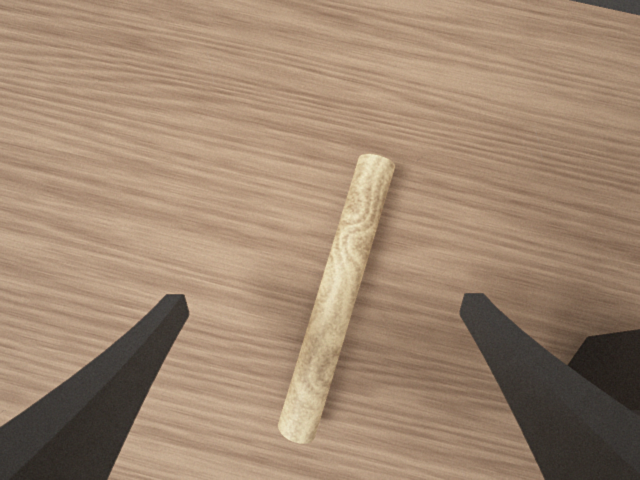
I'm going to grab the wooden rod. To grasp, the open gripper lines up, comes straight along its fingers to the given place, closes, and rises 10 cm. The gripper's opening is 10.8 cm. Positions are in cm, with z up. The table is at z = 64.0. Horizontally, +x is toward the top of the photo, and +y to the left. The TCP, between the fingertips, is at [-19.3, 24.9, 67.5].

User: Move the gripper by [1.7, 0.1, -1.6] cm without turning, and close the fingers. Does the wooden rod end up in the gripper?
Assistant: No.

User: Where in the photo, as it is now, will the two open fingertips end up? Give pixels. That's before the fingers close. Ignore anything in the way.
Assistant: [203, 259] and [441, 258]
